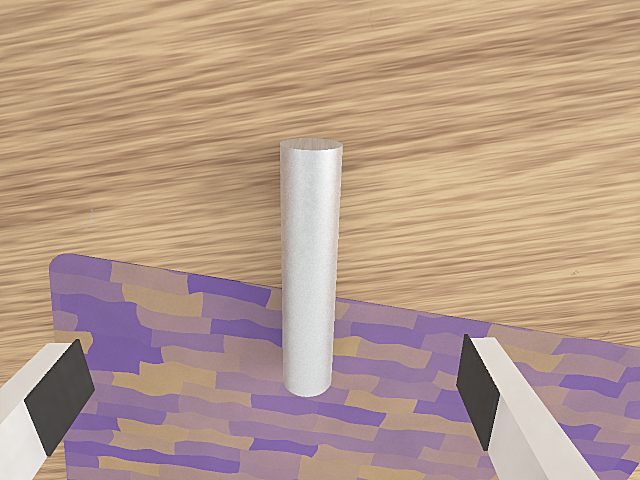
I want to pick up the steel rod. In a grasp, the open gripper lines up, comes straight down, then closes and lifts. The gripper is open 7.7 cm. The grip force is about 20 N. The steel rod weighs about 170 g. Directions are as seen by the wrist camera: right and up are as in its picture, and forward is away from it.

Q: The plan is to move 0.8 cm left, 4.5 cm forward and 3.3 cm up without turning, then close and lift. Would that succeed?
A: Yes.

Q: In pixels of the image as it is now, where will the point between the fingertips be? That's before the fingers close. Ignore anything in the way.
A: (264, 215)

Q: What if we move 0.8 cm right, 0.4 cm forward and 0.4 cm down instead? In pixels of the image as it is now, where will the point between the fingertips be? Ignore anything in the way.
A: (314, 373)

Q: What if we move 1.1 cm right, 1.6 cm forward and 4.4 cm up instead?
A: (325, 162)

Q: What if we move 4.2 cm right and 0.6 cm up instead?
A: (474, 333)

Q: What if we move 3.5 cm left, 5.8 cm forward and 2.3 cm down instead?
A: (191, 379)

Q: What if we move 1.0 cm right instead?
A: (322, 362)

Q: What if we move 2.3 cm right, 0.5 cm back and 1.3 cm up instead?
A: (388, 305)
